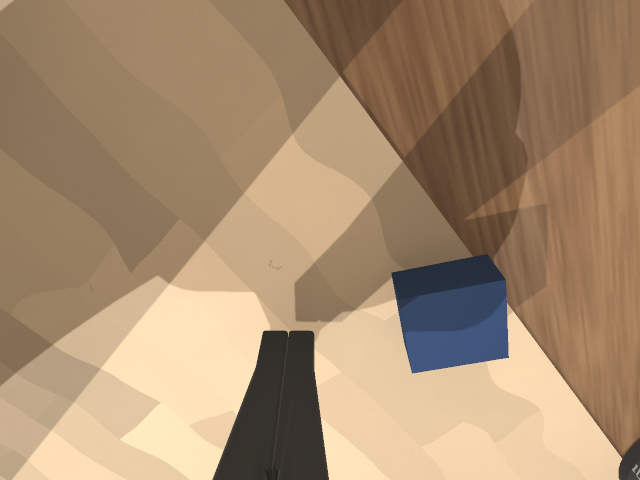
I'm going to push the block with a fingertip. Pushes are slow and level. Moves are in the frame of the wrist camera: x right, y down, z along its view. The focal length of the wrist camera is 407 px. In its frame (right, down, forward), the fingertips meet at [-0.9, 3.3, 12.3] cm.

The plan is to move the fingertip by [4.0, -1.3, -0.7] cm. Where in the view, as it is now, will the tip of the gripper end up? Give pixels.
[426, 310]

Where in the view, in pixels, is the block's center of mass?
[449, 314]

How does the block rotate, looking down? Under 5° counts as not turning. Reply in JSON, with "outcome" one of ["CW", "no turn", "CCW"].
{"outcome": "CW"}
